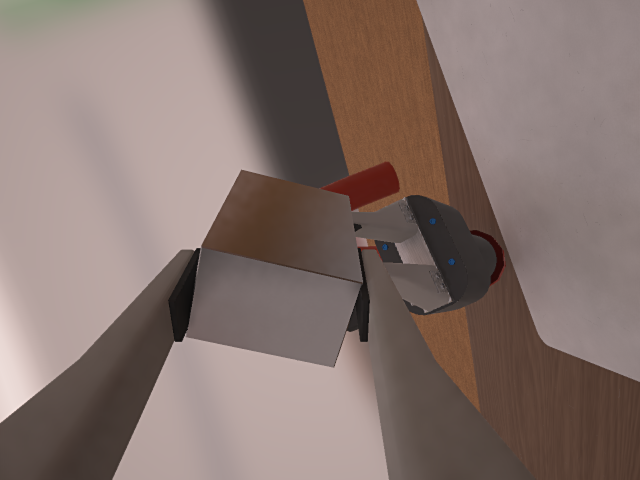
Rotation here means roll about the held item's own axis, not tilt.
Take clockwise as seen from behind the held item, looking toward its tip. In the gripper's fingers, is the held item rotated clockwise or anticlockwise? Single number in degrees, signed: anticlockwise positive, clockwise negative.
-14

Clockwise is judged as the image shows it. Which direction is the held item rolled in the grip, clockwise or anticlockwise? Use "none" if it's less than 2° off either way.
Clockwise

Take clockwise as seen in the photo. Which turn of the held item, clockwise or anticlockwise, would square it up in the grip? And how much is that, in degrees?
14° anticlockwise
